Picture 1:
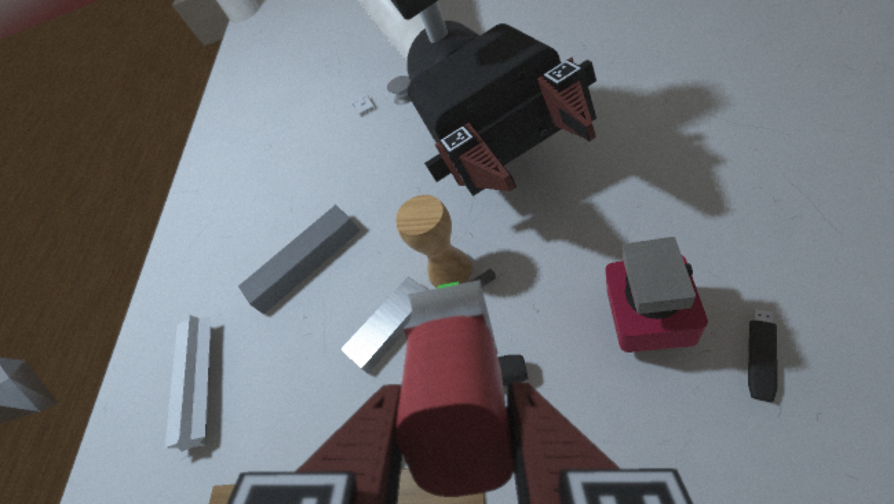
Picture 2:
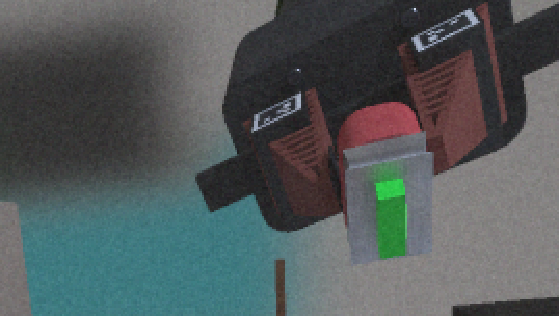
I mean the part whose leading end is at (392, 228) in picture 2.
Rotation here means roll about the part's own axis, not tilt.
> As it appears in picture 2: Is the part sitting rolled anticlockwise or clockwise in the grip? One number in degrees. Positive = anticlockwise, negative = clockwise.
-12
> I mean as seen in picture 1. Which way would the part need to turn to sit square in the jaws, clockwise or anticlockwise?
Clockwise
